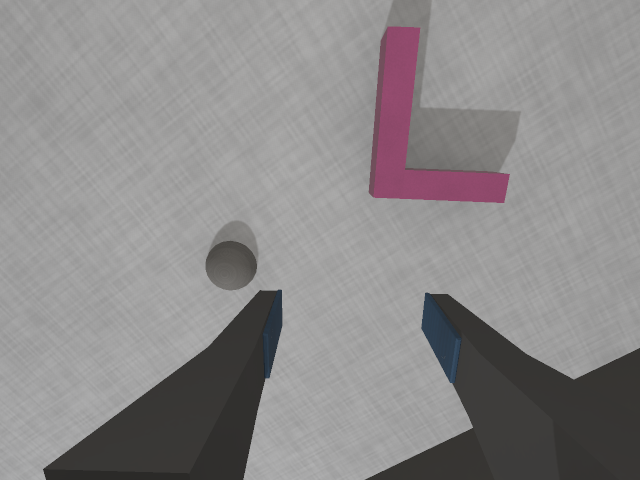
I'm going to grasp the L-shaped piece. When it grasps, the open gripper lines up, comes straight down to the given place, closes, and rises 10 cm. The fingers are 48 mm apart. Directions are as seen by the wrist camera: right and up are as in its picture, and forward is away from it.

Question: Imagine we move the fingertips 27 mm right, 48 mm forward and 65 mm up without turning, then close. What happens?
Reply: The fingers miss it, and close on air.

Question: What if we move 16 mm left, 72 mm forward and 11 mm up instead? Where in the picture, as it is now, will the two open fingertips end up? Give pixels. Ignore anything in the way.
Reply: (268, 262) and (353, 263)

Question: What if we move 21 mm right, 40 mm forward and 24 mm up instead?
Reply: (337, 237) and (440, 239)

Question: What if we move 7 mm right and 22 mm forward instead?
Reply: (304, 296) and (421, 298)

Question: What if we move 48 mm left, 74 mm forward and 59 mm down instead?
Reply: (212, 383) and (296, 386)

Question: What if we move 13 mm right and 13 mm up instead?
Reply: (319, 269) and (459, 272)

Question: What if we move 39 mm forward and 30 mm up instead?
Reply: (292, 225) and (395, 227)

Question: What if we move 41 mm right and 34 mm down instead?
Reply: (401, 405) and (543, 408)
